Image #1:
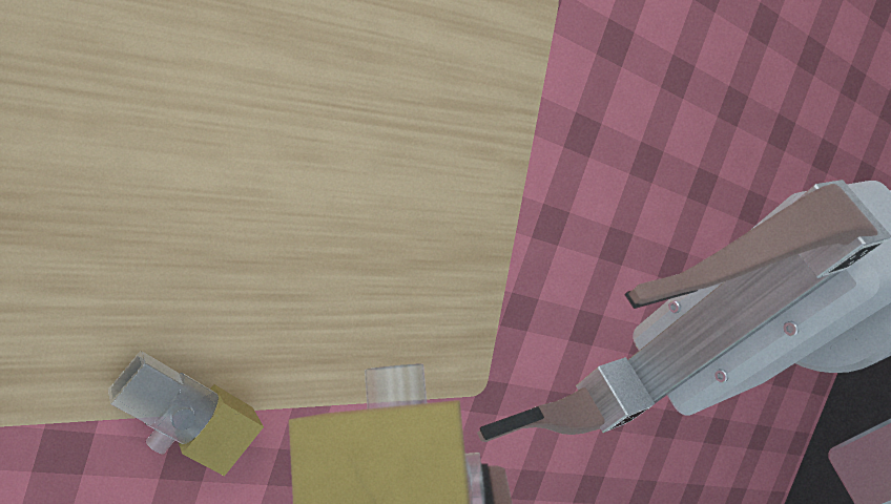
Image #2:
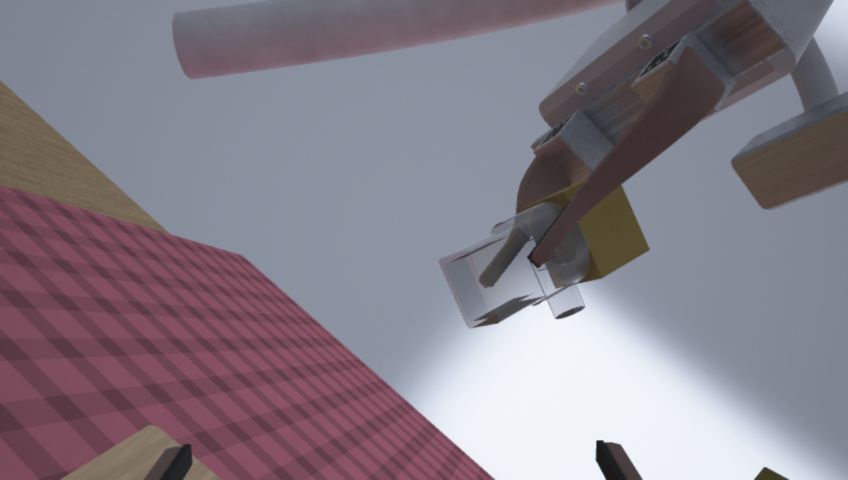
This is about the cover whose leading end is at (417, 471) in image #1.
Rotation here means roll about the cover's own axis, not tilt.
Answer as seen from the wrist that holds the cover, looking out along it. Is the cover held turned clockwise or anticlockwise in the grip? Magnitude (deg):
Anticlockwise, 5°

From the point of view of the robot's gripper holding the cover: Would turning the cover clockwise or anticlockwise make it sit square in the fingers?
Clockwise
